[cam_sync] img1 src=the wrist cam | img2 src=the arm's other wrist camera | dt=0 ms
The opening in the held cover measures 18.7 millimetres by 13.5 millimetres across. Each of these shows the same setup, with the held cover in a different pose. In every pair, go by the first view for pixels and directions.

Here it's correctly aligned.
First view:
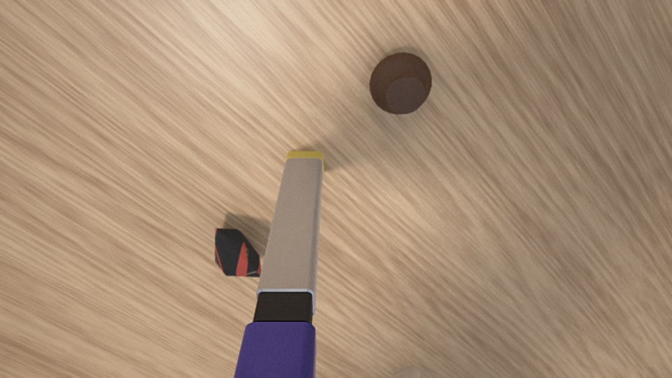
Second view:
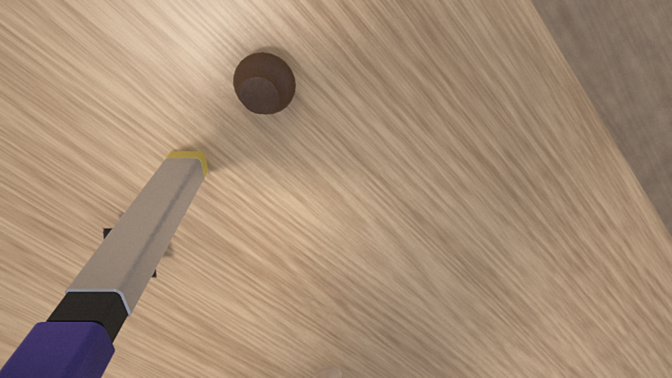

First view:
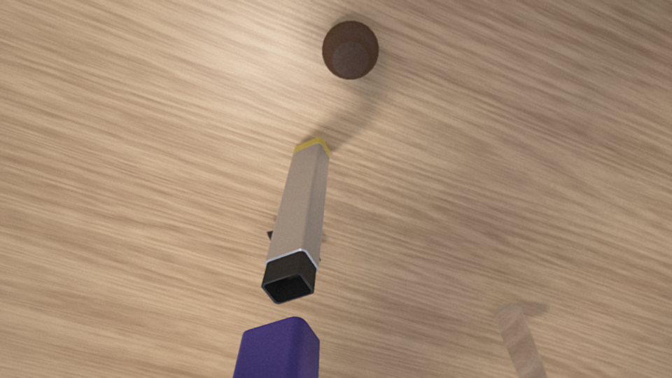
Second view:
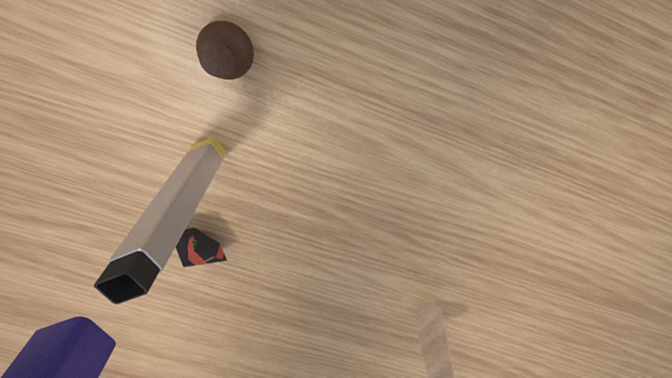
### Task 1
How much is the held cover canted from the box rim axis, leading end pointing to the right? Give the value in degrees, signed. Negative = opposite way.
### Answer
-2
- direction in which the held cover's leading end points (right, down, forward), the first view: [0.00, -0.54, 0.84]

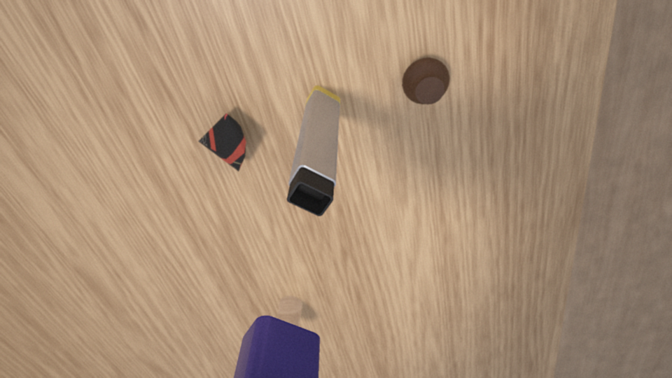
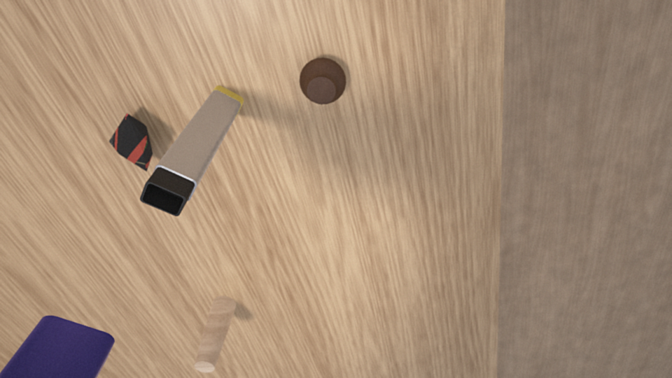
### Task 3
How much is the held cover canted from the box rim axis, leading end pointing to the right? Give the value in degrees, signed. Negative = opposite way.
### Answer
-1
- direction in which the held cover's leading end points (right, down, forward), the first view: [0.00, -0.54, 0.84]
